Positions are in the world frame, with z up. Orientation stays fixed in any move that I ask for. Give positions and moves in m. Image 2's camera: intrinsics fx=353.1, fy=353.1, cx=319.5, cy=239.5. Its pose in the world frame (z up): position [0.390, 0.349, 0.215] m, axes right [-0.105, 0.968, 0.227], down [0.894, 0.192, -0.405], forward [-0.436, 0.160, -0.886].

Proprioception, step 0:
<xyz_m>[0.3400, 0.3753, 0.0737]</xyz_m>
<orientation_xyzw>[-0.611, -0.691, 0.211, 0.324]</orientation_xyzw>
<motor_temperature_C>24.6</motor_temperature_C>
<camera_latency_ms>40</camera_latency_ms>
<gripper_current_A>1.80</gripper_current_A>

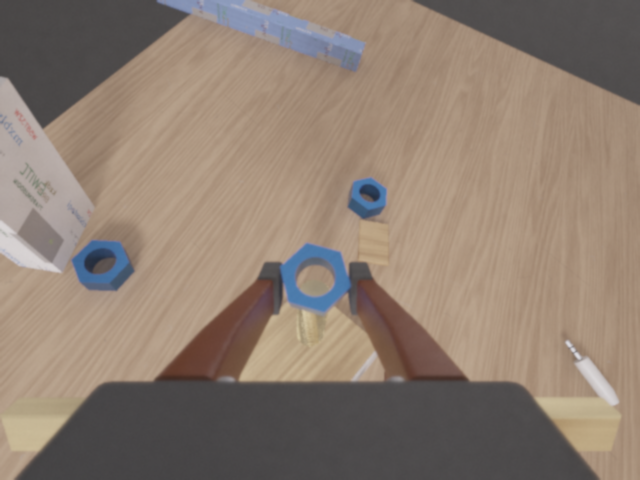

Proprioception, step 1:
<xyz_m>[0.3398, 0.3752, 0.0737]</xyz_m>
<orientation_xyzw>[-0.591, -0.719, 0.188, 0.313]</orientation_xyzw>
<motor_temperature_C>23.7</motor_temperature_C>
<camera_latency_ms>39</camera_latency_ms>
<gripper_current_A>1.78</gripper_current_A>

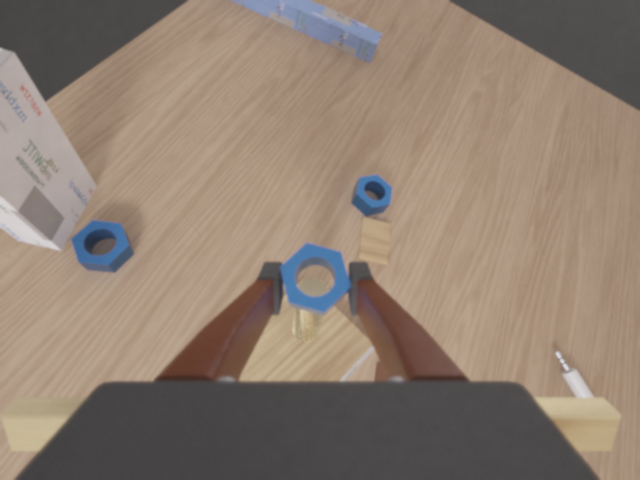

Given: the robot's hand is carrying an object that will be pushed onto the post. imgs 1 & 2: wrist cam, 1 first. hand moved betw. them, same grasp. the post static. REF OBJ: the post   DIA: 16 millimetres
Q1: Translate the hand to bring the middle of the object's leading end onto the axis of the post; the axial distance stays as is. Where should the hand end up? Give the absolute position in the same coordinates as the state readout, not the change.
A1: [0.3399, 0.3752, 0.0737]

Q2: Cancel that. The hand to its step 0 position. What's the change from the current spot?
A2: [0.0002, 0.0001, 0.0000]

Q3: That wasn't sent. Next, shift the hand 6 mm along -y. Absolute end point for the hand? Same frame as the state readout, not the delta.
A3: [0.3398, 0.3692, 0.0737]
